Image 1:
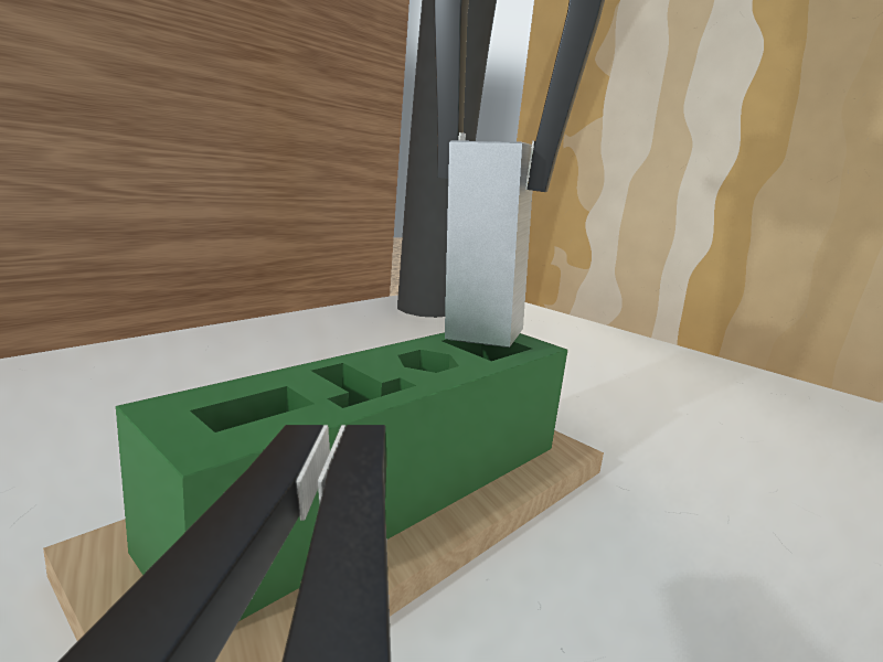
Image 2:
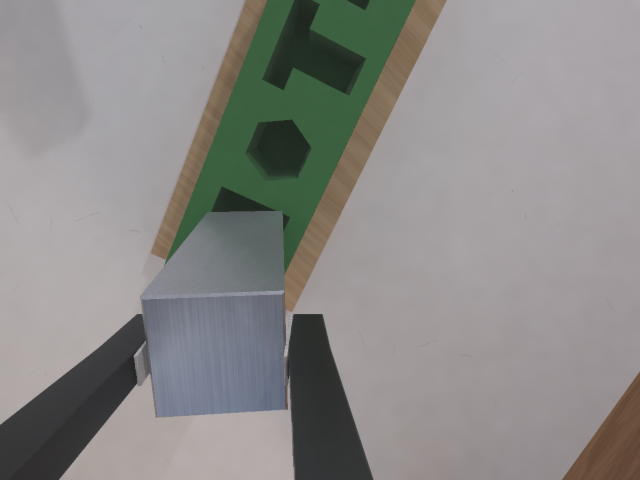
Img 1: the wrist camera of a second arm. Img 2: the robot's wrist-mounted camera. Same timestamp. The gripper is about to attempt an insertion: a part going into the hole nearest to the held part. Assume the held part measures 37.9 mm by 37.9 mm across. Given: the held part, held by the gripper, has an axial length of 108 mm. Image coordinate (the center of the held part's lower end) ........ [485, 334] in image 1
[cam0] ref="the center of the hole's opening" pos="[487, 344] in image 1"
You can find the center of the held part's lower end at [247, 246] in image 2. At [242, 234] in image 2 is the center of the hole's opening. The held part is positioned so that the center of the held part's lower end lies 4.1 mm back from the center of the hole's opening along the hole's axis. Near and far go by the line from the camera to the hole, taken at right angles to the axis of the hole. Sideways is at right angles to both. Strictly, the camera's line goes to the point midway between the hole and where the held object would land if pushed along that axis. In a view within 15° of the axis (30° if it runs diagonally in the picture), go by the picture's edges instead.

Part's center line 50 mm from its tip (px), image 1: [489, 250]
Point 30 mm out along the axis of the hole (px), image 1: [493, 294]
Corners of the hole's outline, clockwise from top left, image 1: [440, 340], [483, 330], [533, 348], [491, 361]
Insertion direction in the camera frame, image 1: [-0.10, 0.95, 0.29]
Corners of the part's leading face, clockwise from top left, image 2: [209, 213], [281, 211], [282, 277], [214, 280]
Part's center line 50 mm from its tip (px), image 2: [238, 281]
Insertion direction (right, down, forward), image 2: [-0.02, -0.28, 0.96]
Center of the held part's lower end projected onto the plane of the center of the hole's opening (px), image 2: [248, 244]
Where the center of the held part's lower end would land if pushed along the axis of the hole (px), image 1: [484, 341]
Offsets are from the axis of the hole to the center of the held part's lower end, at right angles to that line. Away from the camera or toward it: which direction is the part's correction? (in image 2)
Toward the camera.
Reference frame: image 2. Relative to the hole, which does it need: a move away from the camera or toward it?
toward
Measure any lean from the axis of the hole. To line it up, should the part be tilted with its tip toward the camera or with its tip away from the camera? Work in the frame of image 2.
Tilt it 3° with its tip toward the camera.
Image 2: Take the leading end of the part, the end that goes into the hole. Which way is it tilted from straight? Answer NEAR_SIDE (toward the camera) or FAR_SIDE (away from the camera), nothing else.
FAR_SIDE
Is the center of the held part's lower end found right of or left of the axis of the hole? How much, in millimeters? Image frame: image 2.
Right, 5.4 mm
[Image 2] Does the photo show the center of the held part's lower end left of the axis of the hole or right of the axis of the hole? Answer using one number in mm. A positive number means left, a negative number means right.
-5.4
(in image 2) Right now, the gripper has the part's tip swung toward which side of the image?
Left
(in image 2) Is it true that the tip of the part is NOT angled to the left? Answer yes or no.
no
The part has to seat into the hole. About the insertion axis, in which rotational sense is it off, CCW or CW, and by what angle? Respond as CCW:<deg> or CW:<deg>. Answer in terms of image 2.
CCW:25
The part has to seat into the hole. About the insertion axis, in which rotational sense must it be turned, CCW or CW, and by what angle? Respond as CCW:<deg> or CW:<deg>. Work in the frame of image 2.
CW:25
